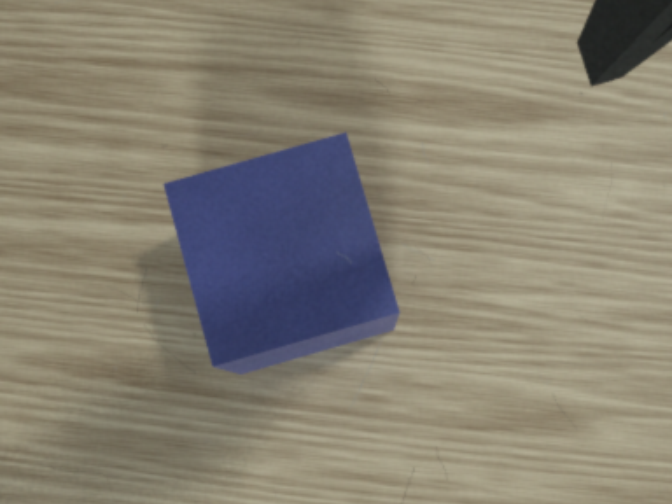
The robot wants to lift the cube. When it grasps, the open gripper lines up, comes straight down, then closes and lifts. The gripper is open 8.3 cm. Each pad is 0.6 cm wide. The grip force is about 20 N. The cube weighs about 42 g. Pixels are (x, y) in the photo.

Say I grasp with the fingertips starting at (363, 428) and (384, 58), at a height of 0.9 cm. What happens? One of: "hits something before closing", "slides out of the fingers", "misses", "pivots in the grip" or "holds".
slides out of the fingers
